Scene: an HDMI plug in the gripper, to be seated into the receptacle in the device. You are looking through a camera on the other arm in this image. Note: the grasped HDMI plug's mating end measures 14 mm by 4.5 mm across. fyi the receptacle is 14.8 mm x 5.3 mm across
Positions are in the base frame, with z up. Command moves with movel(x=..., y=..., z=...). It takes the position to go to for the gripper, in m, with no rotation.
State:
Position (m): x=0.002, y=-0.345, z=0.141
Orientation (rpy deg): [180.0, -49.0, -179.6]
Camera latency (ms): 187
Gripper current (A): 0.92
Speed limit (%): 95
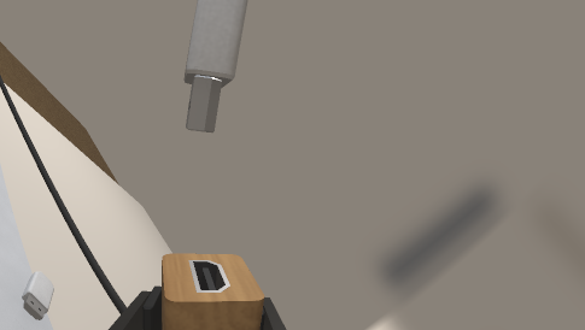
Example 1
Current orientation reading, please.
[180.0, -49.0, -179.6]
